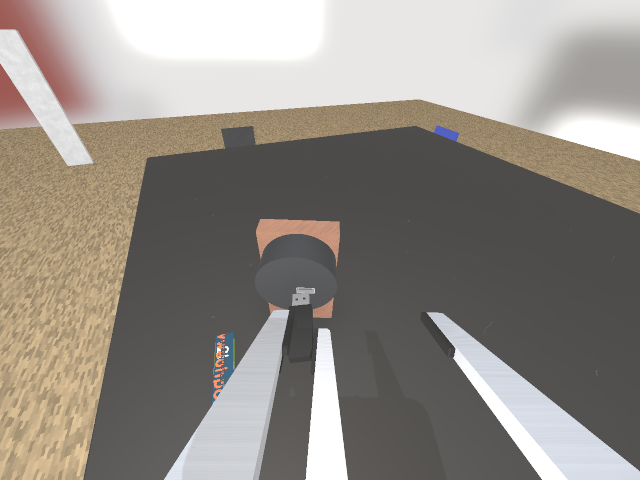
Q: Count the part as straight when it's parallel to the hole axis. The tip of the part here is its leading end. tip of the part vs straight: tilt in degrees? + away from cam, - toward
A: +5°
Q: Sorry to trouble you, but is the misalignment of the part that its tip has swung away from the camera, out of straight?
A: Yes
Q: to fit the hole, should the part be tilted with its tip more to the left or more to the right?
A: right
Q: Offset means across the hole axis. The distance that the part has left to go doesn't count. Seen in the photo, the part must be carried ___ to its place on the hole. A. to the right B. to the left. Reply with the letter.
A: A
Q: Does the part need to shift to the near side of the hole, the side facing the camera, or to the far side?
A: near
